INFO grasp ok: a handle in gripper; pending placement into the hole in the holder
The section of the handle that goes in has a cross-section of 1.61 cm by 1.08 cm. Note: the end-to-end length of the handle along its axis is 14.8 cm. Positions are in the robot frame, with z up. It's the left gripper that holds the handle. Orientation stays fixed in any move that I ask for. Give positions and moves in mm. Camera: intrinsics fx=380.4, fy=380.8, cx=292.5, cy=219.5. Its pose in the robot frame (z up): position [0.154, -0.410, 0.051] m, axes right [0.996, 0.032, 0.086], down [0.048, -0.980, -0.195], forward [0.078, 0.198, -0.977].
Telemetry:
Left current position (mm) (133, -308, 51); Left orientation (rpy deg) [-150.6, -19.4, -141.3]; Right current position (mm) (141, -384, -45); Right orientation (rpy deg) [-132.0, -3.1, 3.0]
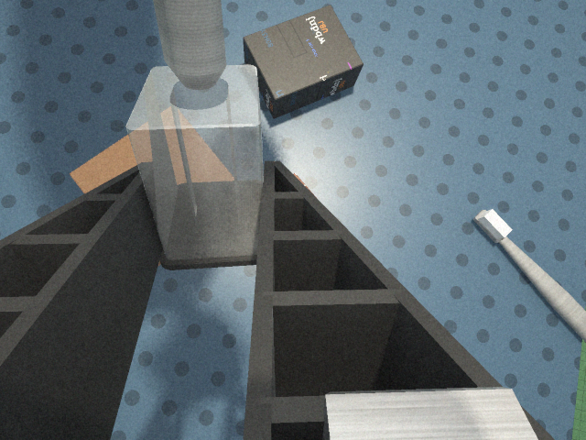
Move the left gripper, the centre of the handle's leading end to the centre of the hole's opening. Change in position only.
(0, -1, -2)
